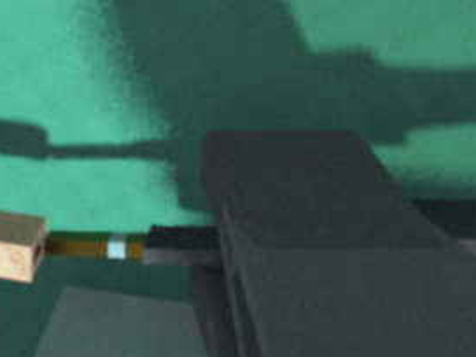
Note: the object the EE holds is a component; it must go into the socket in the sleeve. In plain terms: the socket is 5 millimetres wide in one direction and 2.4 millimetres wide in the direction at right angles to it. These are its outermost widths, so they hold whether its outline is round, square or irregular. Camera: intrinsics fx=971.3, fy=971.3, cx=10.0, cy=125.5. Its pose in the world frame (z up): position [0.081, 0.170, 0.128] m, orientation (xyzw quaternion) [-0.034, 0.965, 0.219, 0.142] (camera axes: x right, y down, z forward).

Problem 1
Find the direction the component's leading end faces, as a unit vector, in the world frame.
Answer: [0.99, 0.16, 0.00]
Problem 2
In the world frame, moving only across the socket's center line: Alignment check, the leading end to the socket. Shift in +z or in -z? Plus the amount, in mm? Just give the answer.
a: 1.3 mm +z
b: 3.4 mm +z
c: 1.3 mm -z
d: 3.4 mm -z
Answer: b
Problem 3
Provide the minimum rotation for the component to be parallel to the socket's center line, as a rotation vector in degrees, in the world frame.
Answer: [0, 0, -9]
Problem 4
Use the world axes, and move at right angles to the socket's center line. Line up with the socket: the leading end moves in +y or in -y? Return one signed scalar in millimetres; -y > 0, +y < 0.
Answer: 0.8
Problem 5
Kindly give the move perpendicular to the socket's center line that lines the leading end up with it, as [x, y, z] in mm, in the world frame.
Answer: [0.0, -0.8, 3.4]
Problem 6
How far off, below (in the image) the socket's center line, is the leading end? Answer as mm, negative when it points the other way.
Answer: -1.2
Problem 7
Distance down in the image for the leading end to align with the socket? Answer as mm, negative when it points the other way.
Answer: 1.2
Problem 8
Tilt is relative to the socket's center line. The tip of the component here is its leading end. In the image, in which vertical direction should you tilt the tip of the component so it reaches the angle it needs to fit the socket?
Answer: Up
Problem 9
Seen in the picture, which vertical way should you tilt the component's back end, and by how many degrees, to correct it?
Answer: Down, 8°
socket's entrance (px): [38, 248]
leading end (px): [47, 241]
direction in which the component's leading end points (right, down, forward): [-0.94, 0.02, 0.33]
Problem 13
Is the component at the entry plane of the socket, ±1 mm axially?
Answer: yes
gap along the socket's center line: 0.3 mm
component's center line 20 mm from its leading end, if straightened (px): [197, 265]
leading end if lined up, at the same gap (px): [40, 249]
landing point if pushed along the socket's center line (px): [45, 240]
